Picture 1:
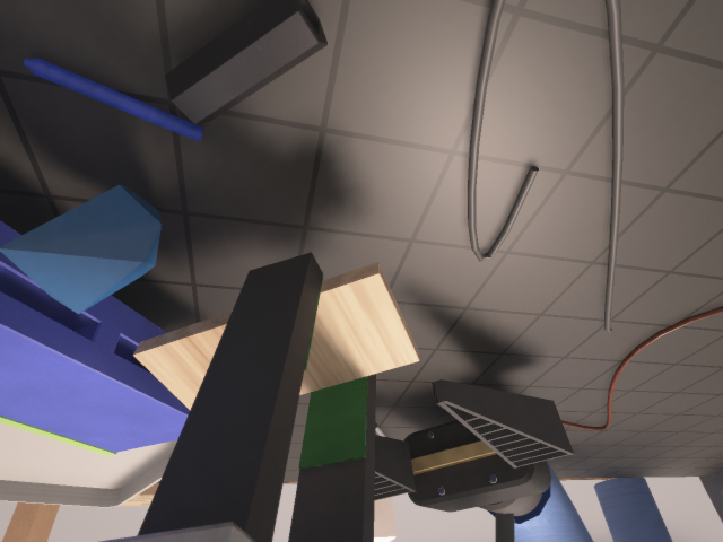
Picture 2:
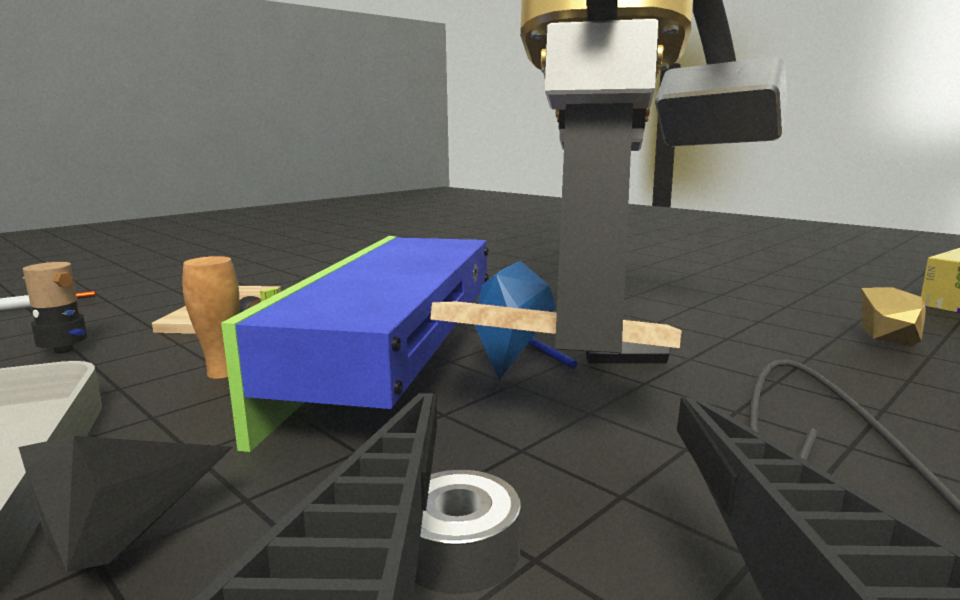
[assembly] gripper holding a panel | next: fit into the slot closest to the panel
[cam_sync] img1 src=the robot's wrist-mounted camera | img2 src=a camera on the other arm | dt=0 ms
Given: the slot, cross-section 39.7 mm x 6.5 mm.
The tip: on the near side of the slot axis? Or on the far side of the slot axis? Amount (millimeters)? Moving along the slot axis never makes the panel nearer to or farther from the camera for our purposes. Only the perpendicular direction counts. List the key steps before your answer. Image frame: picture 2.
Picture 2: tip at [444, 309], slot at [423, 330]
Picture 1: tip at [173, 384], slot at [160, 367]
Let g be the gap along the axis, d the offset away from picture 2's camera, and s the offset downward in picture 2
s ≈ -8.3 mm
In picture 2 it looks 7.2 mm out along the axis: 0.96 g + 0.28 d = 7.2
In picture 1 it looks 7.0 mm across the axis (down is positive): -0.79 d - 0.61 s = 7.0
Solving: g = 8.2 mm, d = -2.5 mm
Answer: Near side, 2.5 mm
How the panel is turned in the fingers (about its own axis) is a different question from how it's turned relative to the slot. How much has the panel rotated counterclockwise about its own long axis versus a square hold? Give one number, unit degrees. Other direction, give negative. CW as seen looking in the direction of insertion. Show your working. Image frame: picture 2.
Across its tip, its midline runs from [443, 317] to [444, 301]
Square in the fingers, that would run from [443, 317] to [444, 301]
So it's rolled about 0°
Answer: 0
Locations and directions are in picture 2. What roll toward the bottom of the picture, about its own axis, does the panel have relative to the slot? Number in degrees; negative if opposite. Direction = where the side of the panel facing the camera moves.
-15
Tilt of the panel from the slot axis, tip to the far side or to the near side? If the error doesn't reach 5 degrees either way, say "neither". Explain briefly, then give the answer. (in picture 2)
If it were straight, the panel would be seen about 76° from end-on
It's seen about 77° from end-on
Its tail end leans 77 - 76 = 1° to the far side, so its tip points to the near side
Answer: neither
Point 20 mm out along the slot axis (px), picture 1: [206, 355]
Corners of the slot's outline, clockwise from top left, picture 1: [121, 335], [196, 379], [193, 395], [115, 352]
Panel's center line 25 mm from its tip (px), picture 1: [235, 365]
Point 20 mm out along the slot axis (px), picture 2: [474, 333]
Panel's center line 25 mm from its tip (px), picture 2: [508, 316]
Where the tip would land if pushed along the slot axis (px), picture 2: [423, 308]
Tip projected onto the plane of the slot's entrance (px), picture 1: [153, 389]
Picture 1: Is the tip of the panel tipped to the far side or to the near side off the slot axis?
Near side
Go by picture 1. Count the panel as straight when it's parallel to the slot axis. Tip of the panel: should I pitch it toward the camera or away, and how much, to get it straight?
Away, 2°
